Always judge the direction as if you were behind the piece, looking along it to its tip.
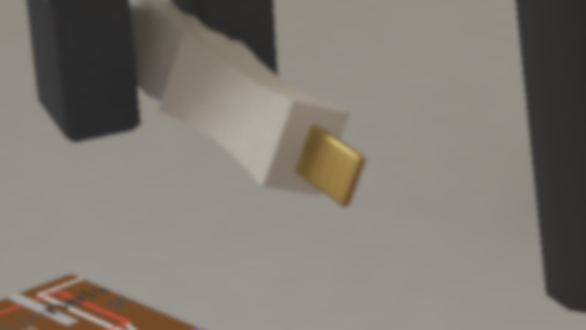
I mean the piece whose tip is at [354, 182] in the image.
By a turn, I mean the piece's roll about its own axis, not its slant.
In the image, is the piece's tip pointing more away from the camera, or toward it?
toward
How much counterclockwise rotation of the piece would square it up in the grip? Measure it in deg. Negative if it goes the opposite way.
-25.7
